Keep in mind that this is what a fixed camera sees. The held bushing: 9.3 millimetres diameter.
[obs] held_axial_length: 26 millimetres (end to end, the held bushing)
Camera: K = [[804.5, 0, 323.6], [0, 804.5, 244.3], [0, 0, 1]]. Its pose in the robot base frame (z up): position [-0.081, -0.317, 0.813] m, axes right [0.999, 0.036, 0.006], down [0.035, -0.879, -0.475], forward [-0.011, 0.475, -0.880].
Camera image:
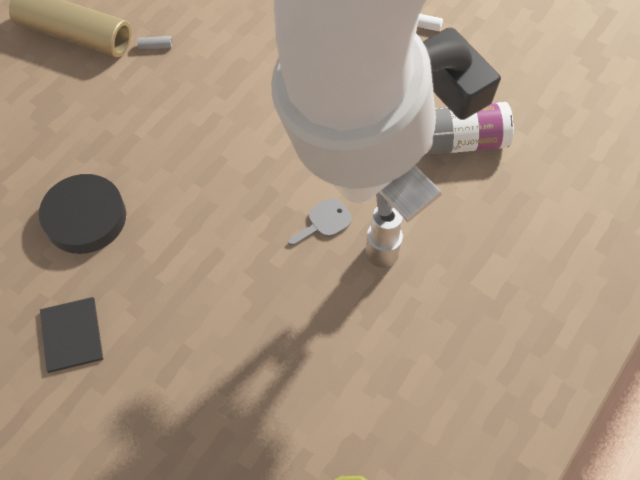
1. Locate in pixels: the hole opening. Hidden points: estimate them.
(387, 215)
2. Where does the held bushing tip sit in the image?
(384, 210)
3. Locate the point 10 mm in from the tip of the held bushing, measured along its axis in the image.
(384, 200)
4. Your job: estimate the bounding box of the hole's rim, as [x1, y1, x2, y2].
[380, 209, 395, 222]
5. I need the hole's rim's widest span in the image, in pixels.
15 px
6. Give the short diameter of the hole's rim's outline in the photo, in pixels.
13 px
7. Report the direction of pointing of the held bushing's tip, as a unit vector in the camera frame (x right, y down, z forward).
[0.12, 0.59, 0.80]
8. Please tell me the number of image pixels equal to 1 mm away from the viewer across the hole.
1.4
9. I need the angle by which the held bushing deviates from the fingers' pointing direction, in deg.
17 degrees
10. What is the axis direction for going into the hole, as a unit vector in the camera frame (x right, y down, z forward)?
[-0.01, 0.47, 0.88]
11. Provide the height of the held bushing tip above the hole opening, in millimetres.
3 mm
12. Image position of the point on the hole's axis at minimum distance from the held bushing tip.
(388, 213)
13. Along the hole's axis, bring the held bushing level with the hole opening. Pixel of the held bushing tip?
(384, 212)
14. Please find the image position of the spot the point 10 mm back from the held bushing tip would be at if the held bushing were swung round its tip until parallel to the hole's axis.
(386, 202)
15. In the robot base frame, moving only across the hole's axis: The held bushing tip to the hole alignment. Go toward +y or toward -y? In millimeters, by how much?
-y, 2 mm
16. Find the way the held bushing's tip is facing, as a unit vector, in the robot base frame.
[0.13, -0.13, -0.98]
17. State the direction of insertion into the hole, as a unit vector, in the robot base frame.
[0.00, 0.00, -1.00]
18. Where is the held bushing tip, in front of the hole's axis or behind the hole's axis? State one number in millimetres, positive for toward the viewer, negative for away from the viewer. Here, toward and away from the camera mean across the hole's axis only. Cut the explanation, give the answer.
-2
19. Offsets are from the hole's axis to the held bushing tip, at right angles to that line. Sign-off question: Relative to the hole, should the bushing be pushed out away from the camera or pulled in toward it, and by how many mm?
In toward the camera, 2 mm
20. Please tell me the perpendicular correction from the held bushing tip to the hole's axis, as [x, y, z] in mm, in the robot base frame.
[2.0, -2.1, 0.0]
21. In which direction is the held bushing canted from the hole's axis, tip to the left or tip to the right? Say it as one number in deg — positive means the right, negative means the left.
8
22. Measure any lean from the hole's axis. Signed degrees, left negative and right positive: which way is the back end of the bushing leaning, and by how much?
-8°
